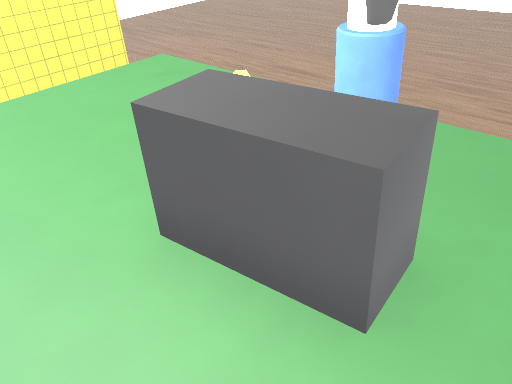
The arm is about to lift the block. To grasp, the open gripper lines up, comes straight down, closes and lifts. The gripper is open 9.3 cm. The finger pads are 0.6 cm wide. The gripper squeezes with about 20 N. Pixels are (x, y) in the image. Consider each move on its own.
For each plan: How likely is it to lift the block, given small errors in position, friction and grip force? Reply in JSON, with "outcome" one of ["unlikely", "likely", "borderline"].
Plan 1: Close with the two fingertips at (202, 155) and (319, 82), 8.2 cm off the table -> {"outcome": "borderline"}
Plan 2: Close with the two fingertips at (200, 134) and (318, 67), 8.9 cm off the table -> {"outcome": "unlikely"}
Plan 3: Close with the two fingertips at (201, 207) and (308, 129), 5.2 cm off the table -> {"outcome": "likely"}
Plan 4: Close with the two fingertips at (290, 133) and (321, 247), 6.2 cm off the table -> {"outcome": "unlikely"}
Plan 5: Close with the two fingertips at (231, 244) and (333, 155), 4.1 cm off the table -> {"outcome": "likely"}
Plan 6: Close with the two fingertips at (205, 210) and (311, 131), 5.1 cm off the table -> {"outcome": "likely"}
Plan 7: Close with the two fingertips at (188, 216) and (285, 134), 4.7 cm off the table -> {"outcome": "likely"}
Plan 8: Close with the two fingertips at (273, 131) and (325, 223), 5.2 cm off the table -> {"outcome": "unlikely"}
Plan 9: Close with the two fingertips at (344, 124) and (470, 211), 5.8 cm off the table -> {"outcome": "unlikely"}
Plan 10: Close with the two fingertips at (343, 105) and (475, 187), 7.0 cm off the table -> {"outcome": "unlikely"}
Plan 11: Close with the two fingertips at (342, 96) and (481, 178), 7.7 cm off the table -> {"outcome": "unlikely"}
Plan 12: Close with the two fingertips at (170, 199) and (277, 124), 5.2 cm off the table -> {"outcome": "likely"}
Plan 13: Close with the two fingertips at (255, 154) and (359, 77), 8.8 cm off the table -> {"outcome": "unlikely"}
